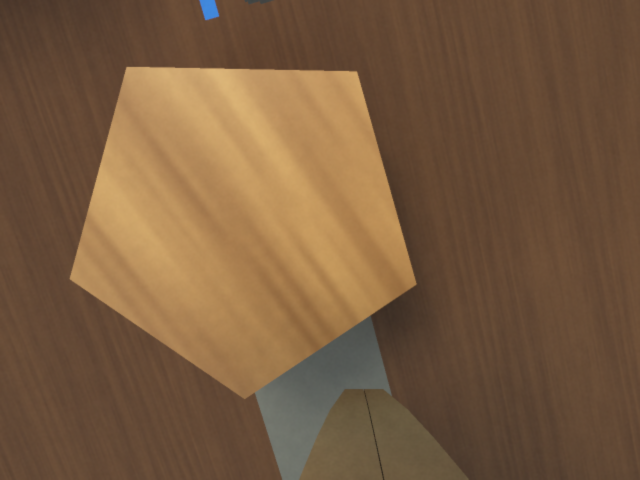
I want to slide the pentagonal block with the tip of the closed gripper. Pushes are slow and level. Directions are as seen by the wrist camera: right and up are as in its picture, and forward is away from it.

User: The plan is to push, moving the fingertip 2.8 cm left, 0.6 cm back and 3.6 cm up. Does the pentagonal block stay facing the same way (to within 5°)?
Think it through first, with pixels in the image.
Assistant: The push goes from (363, 396) to (228, 229).
In the image, it goes mostly up.
The center of mass is at (257, 213).
The push's line passes left of the center of mass.
Pushing up, left of the center of mass, turns it clockwise.
Answer: No
